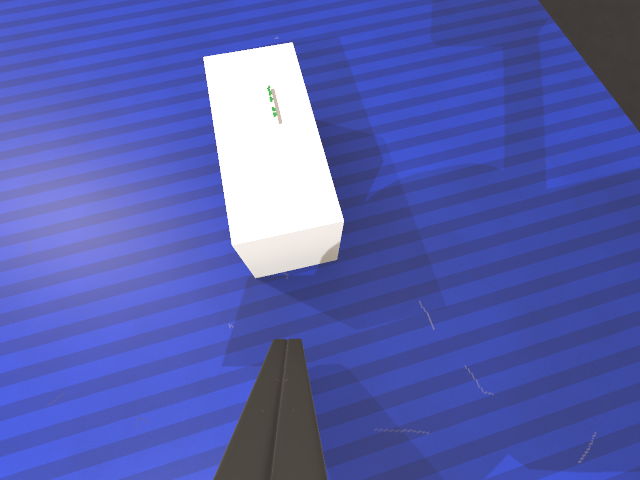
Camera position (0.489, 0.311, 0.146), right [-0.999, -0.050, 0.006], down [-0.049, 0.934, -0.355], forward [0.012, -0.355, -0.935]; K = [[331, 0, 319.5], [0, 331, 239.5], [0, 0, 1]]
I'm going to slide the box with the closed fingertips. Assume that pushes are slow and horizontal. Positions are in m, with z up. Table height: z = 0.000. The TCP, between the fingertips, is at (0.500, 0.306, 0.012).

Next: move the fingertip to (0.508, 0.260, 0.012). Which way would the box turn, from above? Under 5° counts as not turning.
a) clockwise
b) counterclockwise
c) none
c
